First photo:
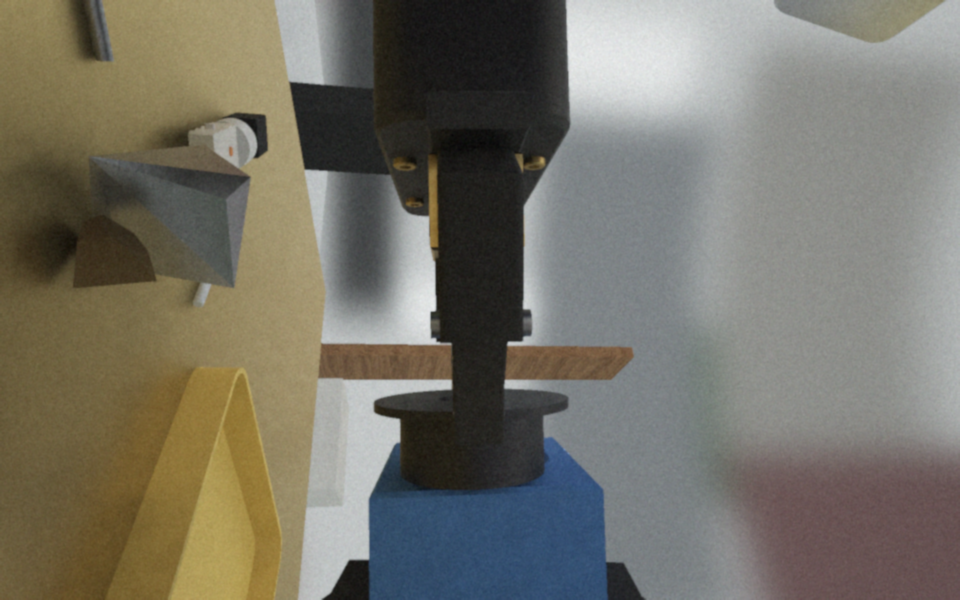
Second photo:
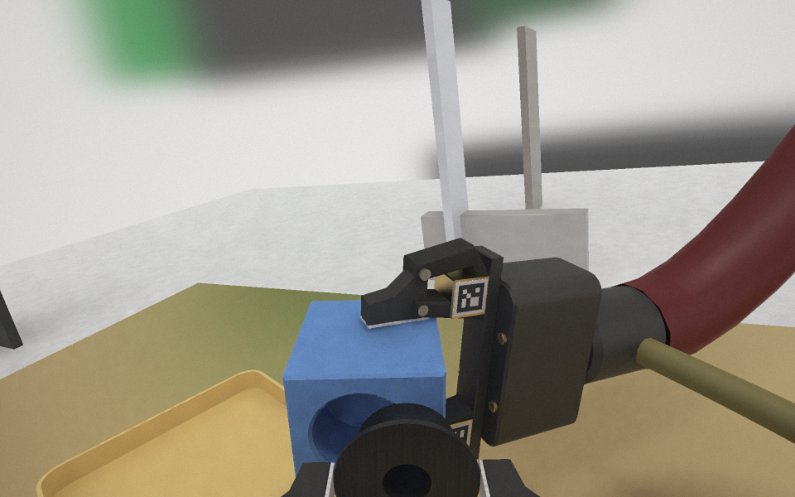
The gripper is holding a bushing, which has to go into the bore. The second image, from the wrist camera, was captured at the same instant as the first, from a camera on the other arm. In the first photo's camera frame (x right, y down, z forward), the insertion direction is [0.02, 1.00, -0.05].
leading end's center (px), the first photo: (472, 469)
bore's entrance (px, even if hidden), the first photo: (479, 457)
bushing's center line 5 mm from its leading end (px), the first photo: (472, 448)
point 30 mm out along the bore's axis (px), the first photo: (476, 344)
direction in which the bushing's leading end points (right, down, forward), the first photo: [0.02, 1.00, -0.06]
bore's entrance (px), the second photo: (361, 437)
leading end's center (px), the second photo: (406, 443)
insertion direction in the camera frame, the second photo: [-0.01, -0.34, 0.94]
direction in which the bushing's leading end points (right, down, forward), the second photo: [0.00, -0.34, 0.94]
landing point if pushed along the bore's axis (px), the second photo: (405, 441)
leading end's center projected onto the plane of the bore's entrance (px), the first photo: (472, 473)
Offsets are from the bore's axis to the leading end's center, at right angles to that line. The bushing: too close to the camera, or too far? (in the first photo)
Too close
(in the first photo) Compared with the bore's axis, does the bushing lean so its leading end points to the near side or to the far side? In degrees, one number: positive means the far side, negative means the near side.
0
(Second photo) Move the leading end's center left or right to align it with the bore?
left
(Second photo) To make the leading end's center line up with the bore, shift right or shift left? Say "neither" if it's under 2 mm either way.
left
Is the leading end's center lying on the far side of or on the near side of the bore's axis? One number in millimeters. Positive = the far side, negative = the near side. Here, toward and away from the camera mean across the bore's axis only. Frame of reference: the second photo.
2
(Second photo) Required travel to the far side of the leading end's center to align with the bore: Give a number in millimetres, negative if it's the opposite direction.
-2
